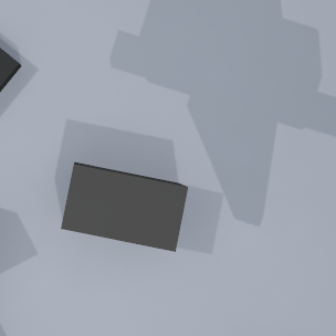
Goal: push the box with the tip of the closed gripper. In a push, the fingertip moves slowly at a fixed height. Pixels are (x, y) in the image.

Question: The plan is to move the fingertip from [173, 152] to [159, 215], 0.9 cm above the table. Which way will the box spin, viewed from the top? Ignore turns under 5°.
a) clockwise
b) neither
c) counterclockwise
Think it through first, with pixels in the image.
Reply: In the image, it goes mostly down.
The center of mass is at [122, 204].
The push's line passes right of the center of mass.
Pushing down, right of the center of mass, turns it clockwise.
Answer: a
